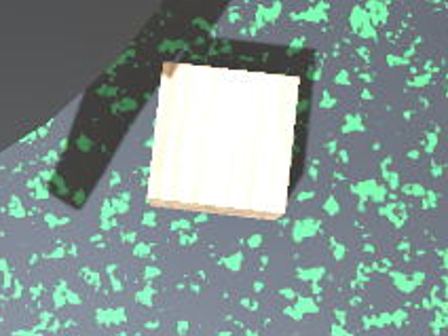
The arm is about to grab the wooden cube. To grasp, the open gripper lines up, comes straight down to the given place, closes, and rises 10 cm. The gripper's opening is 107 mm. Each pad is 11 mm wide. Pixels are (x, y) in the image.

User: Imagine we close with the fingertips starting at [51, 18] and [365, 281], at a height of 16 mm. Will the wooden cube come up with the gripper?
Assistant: Yes
